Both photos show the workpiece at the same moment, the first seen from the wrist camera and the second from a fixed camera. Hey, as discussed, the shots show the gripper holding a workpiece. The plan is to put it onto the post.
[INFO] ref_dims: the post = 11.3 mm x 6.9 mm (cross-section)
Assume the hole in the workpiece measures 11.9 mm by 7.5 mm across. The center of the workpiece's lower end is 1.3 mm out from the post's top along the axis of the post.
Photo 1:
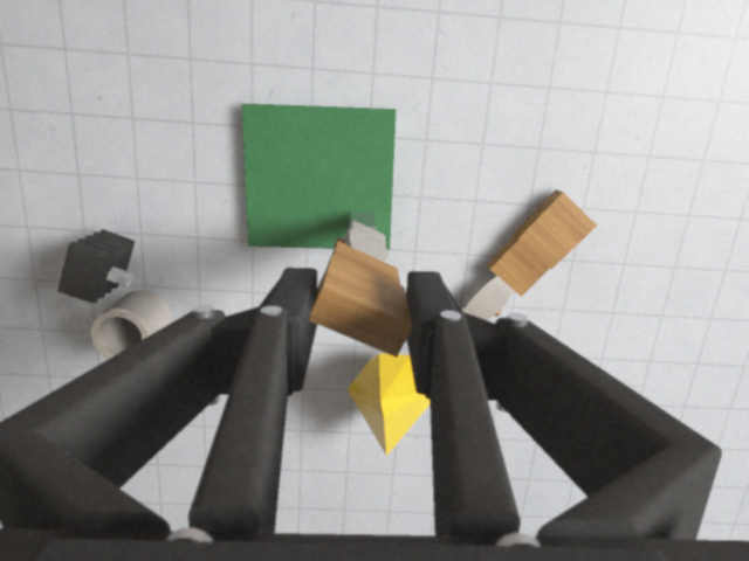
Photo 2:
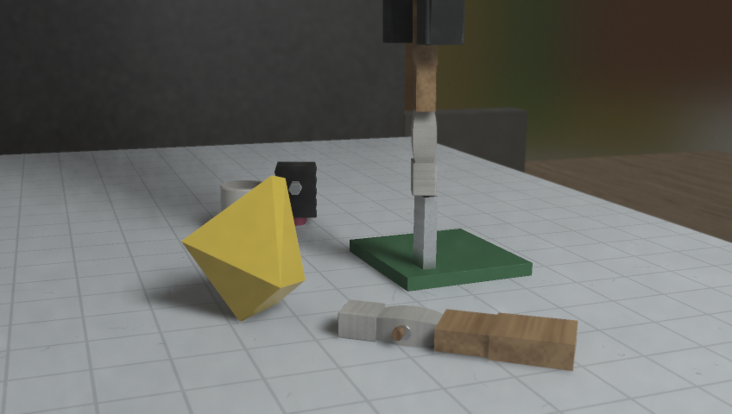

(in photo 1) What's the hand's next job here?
Twist the workpiece 23° counterclockwise, as seen from its rear end. Shift the workpiece 1.8 mm up in the image. Then slide it straight on.
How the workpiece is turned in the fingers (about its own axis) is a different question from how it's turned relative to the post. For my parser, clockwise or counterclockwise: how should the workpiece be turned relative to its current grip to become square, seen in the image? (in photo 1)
counterclockwise
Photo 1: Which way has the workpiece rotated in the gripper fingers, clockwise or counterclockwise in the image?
Clockwise
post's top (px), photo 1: [363, 234]
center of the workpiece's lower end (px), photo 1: [363, 238]
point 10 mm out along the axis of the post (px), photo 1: [363, 239]
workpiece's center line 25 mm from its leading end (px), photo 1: [363, 254]
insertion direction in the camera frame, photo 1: [-0.03, -0.31, 0.95]
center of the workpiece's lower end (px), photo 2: [423, 192]
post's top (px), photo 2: [426, 194]
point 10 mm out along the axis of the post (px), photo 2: [426, 174]
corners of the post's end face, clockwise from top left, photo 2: [414, 192], [427, 191], [437, 196], [425, 197]
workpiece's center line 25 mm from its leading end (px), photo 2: [423, 141]
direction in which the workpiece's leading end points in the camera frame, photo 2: [0.00, 0.98, 0.22]
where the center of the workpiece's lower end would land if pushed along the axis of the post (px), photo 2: [423, 195]
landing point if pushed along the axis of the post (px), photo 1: [363, 238]
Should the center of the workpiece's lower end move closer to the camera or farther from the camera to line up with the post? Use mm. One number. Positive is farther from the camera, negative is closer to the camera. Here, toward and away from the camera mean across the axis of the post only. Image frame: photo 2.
1.0
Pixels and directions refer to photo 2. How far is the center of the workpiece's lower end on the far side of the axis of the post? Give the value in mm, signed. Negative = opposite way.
-1.0
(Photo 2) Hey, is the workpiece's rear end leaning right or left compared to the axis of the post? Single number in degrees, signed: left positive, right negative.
1
